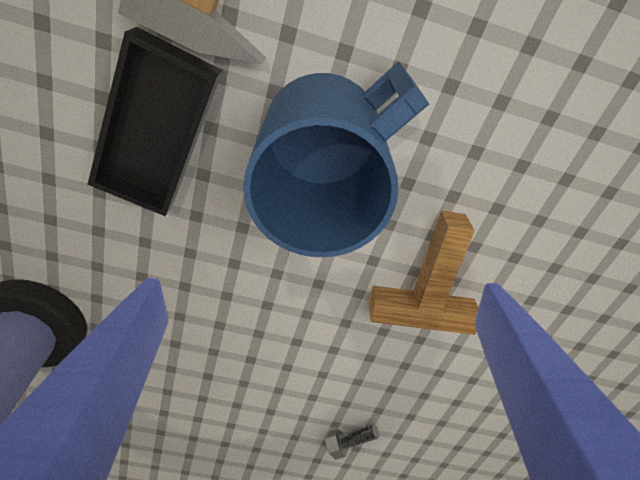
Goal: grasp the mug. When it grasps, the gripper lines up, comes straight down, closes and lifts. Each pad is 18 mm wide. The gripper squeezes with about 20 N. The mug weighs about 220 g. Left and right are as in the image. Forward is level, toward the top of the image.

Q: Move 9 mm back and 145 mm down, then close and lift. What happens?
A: It's held firmly, and lifts cleanly.
